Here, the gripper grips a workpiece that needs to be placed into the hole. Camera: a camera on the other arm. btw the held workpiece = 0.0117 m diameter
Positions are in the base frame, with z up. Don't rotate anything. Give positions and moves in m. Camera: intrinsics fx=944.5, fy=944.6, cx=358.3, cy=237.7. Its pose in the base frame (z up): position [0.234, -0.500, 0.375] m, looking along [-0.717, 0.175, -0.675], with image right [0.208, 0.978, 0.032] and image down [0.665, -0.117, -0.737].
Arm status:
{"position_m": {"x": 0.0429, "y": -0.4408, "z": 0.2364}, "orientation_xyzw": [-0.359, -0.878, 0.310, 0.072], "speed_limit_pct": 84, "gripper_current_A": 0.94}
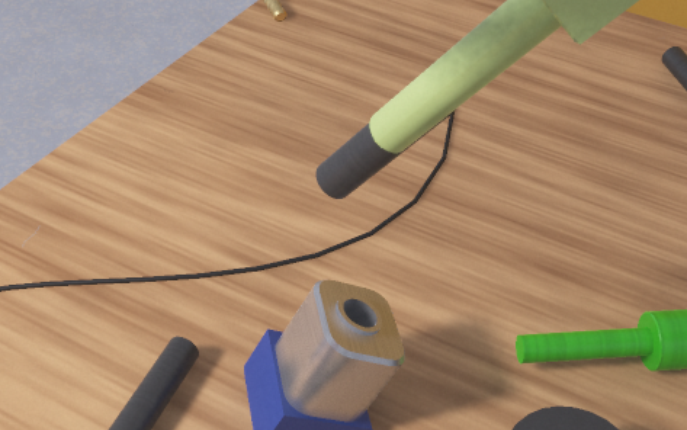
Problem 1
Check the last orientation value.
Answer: [-0.359, -0.878, 0.310, 0.072]

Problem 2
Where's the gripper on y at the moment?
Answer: -0.4408 m

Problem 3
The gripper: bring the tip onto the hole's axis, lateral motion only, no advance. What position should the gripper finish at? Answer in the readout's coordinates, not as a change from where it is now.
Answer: {"x": 0.0454, "y": -0.4119, "z": 0.2217}
